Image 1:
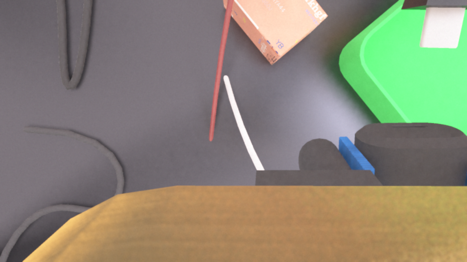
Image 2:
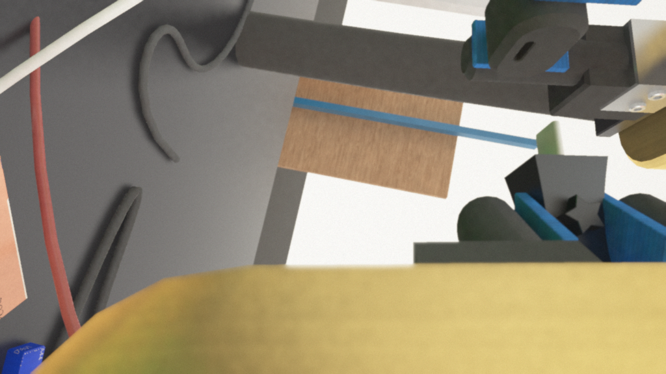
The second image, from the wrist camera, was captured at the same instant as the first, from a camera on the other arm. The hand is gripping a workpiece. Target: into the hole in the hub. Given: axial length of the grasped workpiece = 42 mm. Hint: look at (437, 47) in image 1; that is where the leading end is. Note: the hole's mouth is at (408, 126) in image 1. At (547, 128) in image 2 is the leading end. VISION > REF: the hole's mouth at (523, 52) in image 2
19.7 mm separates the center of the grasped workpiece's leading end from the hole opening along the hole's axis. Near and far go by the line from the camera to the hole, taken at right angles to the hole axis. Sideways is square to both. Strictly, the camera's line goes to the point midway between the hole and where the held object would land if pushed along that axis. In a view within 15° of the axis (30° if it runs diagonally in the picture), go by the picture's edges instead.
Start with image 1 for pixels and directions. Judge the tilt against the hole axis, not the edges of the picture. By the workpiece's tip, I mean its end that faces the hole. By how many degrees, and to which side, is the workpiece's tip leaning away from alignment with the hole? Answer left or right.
3 degrees, left

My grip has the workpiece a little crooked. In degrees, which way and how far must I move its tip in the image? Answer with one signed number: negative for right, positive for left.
-3°

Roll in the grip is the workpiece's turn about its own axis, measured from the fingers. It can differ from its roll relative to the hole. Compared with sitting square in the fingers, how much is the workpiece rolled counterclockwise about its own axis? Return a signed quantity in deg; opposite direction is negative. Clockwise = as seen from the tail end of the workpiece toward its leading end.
-9

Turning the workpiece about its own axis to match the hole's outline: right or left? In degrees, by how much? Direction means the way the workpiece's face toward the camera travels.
1° right
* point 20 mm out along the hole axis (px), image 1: (418, 46)
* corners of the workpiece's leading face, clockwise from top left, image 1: (419, 47), (453, 47), (456, 48), (422, 47)
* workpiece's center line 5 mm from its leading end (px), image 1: (442, 25)
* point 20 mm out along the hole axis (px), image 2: (531, 135)
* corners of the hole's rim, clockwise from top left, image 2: (527, 42), (535, 42), (519, 61), (511, 61)
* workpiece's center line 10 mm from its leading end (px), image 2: (553, 173)
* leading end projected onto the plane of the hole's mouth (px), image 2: (538, 43)
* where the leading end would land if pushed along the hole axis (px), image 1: (426, 127)
